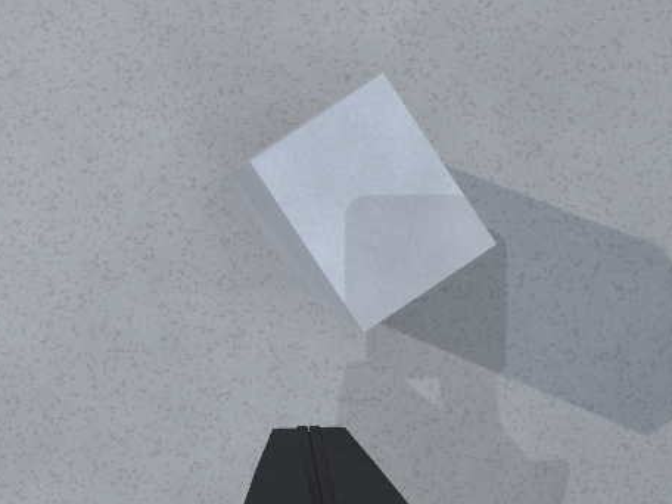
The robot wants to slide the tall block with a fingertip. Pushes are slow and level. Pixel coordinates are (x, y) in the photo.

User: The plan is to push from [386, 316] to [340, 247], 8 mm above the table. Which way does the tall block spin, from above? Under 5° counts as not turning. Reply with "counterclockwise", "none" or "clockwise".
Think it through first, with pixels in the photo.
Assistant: In the photo, it goes mostly up.
The center of mass is at [334, 202]. Projected to the push's height, it's at [311, 202].
The push's line passes through the center of mass.
Pushing up, through the center of mass, slides it with almost no turn.
Answer: none
